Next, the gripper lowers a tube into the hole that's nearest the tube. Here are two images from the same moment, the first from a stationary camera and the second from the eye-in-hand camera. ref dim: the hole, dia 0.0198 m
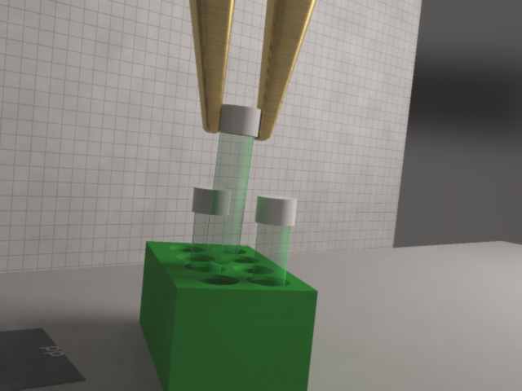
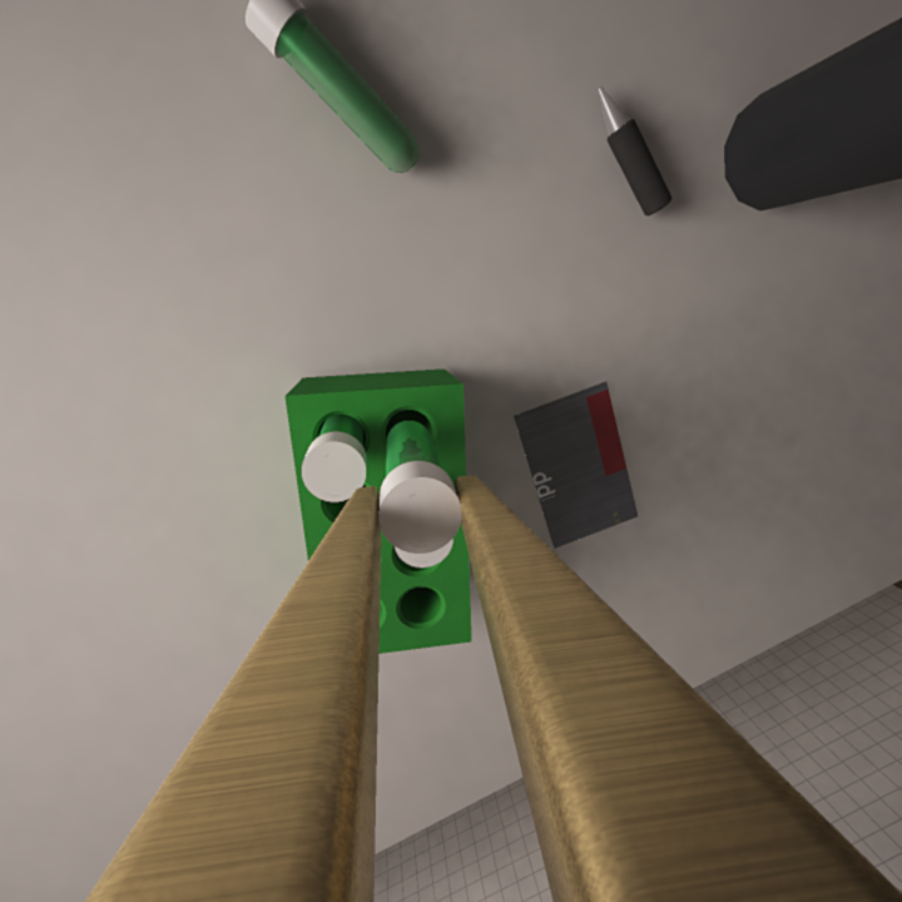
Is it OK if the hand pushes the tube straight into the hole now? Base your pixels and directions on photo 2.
Not yet. Move the tube 1.0 mm right. Then push it straight in.
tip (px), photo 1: (220, 263)
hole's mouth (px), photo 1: (216, 279)
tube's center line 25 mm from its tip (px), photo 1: (226, 215)
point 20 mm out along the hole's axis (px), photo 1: (220, 241)
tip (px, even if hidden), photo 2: (408, 437)
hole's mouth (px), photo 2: (409, 433)
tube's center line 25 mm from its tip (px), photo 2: (411, 455)
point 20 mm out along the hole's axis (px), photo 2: (413, 445)
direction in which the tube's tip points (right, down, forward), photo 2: [-0.10, -0.30, 0.95]
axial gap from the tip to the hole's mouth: 8.4 mm
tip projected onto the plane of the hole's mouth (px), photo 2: (406, 432)
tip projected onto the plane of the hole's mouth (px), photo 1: (218, 279)
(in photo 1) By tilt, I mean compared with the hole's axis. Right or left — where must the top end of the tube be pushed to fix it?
It must be pushed to the left.
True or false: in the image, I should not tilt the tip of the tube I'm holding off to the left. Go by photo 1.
True
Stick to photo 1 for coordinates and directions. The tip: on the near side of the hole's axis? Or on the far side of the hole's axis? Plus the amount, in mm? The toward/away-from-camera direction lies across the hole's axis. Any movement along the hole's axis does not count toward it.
near side, 0.2 mm
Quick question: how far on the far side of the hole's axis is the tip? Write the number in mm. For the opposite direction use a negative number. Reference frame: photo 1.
-0.2
